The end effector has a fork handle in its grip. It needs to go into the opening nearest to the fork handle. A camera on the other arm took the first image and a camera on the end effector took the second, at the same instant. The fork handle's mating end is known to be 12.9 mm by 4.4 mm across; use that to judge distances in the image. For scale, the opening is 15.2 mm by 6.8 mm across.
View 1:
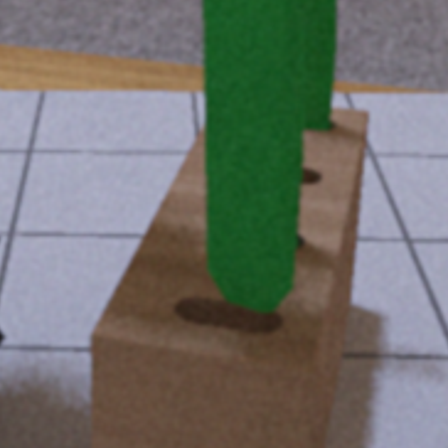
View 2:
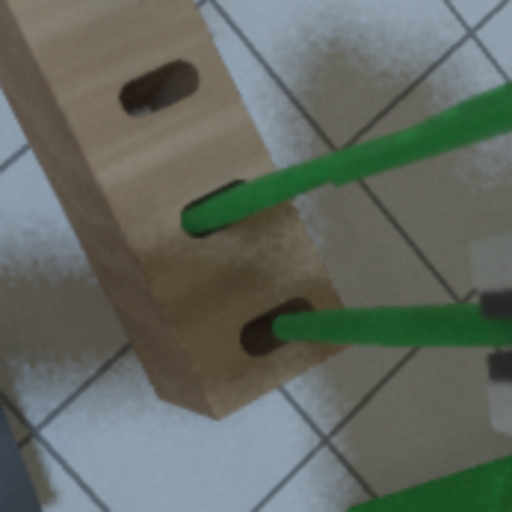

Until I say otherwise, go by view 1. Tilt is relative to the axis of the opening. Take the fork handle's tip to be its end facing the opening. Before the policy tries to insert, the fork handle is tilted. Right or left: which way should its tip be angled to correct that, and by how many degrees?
Left, 2.7 degrees
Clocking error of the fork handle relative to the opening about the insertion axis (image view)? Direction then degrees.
CW 20.7 deg
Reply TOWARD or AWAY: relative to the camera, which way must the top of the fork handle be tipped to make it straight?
TOWARD
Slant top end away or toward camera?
toward
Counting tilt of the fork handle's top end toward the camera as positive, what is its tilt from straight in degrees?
-2.6°
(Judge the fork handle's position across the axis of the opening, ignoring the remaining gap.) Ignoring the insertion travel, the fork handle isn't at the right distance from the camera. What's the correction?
Move it farther from the camera.
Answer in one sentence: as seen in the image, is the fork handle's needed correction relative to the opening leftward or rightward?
Its needed correction is leftward.
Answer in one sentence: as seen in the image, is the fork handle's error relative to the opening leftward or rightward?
Its error is rightward.
